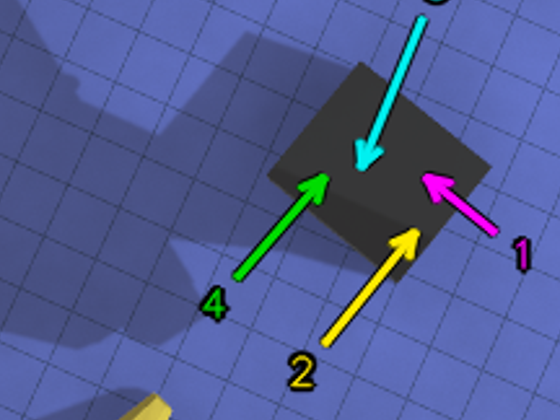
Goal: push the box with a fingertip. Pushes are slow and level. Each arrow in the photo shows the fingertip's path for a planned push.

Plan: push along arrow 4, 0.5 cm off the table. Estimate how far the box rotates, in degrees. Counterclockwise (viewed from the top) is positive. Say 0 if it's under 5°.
-21
